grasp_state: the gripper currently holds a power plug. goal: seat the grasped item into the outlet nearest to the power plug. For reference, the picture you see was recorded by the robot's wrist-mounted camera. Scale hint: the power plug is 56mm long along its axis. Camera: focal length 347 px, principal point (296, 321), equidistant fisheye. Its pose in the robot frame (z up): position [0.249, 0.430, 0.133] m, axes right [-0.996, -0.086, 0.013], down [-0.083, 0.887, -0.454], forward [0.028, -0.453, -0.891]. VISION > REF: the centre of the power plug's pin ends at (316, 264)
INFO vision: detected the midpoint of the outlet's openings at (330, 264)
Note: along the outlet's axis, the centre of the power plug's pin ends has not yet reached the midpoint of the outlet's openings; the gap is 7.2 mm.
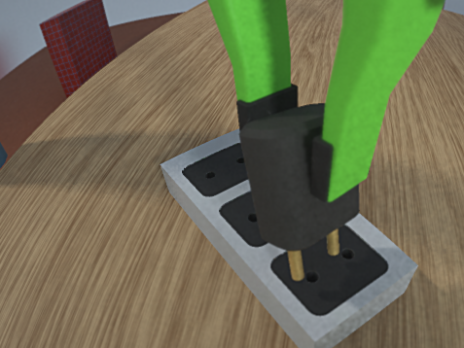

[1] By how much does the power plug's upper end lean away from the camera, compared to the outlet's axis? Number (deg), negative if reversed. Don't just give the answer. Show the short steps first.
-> If it were straight, the power plug would be seen about 37° from end-on
It's seen about 53° from end-on
Its upper end leans 53 - 37 = 16° further from the camera, so its leading end points nearer to the camera
So: 16

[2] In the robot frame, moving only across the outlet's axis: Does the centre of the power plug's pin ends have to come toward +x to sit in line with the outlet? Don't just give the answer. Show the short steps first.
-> Move to the right ≈ 5.3 mm, along [-1.00, 0.06, 0.00]
Move further from the camera ≈ 6.3 mm, along [-0.06, -1.00, 0.00]
x: 5.3 × -1.0 + 6.3 × -0.06 = -5.7 mm
So: no

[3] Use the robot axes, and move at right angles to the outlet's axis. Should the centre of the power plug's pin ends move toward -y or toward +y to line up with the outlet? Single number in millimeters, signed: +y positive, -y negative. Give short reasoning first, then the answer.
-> Move to the right ≈ 5.3 mm, along [-1.00, 0.06, 0.00]
Move further from the camera ≈ 6.3 mm, along [-0.06, -1.00, 0.00]
y: 5.3 × 0.06 + 6.3 × -1.0 = -6.0 mm
So: -6.0

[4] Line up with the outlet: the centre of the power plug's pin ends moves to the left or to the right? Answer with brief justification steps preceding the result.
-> Leading end at (316, 264), outlet at (330, 264)
Gap along the axis ≈ 7.2 mm
Pushed straight in, it lands at (315, 275)
Its miss has a component of 13.6 px to the left
Scale that way ≈ 2.54 px/mm
Offset = 13.6 / 2.54 = 5.4 mm
So: right

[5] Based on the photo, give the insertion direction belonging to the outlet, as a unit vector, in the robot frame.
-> [0.00, 0.00, -1.00]

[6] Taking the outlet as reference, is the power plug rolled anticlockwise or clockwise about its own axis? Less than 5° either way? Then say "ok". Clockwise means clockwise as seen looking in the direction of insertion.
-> anticlockwise

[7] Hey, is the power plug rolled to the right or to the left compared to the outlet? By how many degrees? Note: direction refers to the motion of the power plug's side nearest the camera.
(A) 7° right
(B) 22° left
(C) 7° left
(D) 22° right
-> A

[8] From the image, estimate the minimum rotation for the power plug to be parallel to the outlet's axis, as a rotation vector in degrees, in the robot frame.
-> [-16, -9, 0]

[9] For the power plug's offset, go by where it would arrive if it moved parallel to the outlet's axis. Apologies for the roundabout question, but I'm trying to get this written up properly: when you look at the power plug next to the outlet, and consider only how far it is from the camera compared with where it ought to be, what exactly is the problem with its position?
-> It's too close to the camera

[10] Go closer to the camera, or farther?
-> Farther.

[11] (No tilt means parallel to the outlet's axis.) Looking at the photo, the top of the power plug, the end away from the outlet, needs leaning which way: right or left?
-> right

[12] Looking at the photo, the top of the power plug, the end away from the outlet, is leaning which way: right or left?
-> left

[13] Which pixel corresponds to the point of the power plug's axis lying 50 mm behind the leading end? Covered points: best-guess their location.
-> (300, 133)

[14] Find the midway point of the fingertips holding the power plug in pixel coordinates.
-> (303, 160)

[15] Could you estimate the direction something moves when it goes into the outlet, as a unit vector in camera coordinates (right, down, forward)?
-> [-0.01, 0.45, 0.89]

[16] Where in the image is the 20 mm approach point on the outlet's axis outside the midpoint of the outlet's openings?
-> (335, 231)

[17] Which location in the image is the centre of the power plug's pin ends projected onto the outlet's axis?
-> (332, 253)

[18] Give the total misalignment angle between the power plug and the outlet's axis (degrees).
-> 18°
